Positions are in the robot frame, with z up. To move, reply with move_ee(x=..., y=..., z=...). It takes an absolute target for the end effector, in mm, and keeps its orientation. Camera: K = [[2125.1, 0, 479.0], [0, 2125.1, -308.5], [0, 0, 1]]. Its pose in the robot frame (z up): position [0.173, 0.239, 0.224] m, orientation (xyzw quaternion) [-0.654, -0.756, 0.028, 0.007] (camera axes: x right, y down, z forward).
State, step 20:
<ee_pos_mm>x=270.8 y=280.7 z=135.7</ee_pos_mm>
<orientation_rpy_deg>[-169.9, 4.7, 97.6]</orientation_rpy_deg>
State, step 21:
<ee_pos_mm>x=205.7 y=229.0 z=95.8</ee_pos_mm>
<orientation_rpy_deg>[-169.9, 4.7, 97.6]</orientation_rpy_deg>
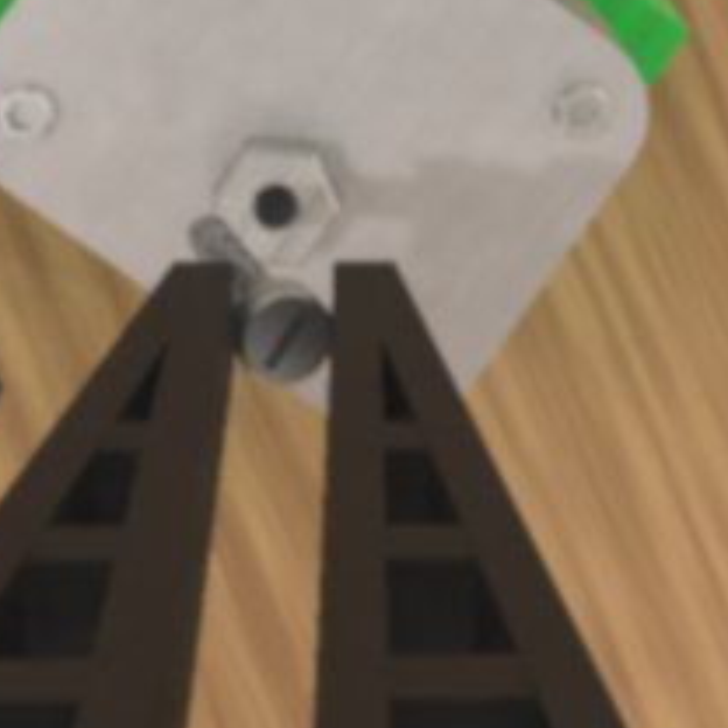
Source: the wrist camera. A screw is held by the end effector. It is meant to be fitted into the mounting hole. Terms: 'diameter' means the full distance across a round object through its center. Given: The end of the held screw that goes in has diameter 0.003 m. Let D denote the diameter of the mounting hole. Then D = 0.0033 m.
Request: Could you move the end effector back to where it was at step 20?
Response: move_ee(x=270.8, y=280.7, z=135.7)
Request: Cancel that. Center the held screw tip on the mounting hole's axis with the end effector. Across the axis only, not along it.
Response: move_ee(x=206.0, y=233.3, z=95.4)
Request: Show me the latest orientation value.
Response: [-169.9, 4.7, 97.6]
